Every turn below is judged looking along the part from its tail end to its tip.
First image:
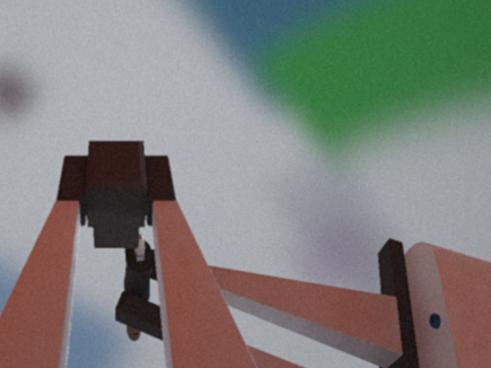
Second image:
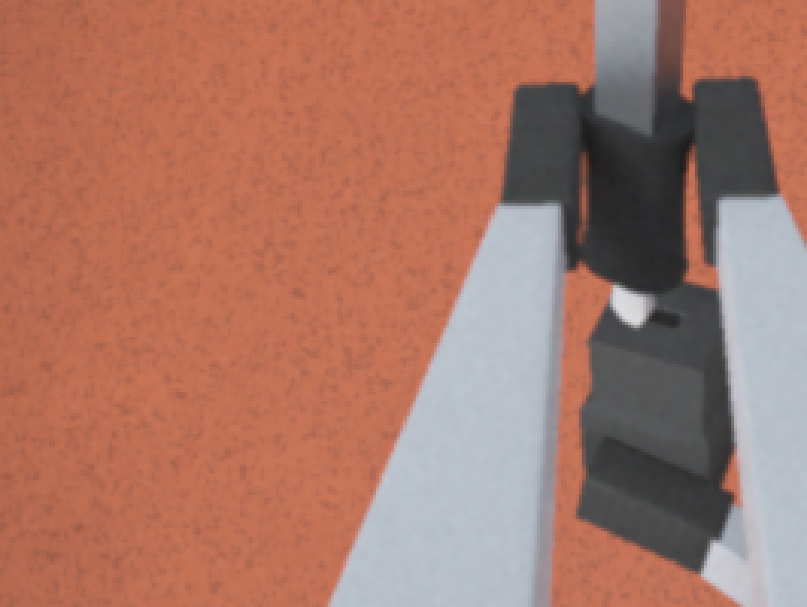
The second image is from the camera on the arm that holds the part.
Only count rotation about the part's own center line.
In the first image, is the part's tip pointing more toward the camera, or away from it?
Toward
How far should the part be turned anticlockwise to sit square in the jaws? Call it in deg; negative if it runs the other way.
31
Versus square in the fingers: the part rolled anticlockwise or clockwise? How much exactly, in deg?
Clockwise, 31°
